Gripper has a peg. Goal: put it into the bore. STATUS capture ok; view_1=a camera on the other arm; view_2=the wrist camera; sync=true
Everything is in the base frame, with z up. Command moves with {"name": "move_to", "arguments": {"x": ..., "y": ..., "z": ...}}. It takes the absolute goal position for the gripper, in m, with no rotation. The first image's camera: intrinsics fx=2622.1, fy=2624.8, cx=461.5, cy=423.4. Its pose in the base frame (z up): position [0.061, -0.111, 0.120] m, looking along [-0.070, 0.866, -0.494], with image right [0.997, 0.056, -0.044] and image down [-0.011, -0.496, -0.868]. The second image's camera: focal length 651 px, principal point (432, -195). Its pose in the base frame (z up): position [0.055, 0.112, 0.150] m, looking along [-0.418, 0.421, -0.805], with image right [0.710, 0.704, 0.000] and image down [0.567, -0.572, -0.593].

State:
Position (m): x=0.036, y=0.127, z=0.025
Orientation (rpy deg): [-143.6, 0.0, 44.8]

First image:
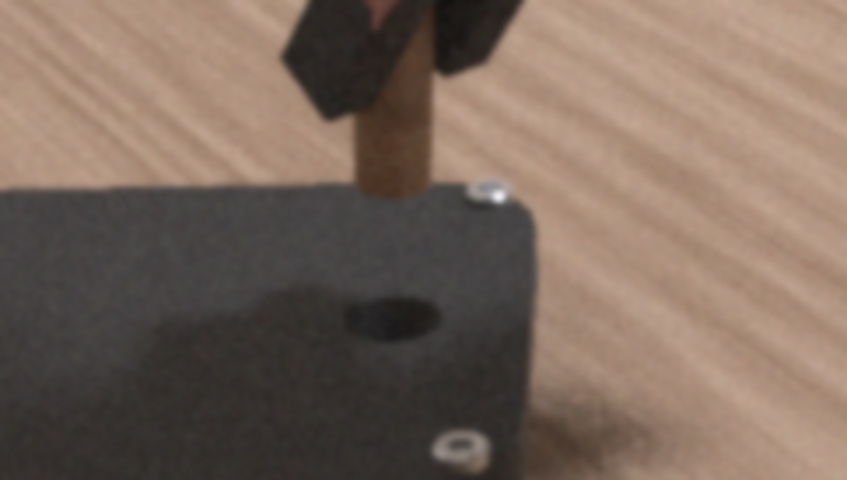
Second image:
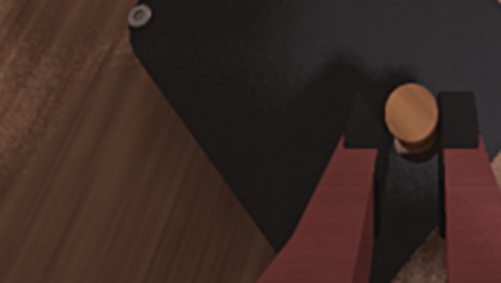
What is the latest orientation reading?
[-143.6, 0.0, 44.8]

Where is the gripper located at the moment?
x=0.036, y=0.127, z=0.025

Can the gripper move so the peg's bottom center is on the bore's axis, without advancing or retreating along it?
{"name": "move_to", "arguments": {"x": 0.035, "y": 0.128, "z": 0.025}}
